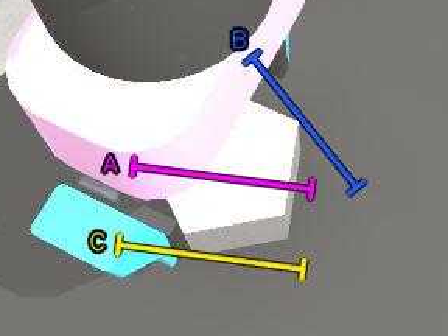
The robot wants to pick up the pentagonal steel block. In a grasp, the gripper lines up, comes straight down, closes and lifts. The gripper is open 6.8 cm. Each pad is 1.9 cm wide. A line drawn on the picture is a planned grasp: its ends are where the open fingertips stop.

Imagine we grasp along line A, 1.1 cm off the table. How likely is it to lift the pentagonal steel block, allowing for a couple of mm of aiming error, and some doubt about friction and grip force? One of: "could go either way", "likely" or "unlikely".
likely
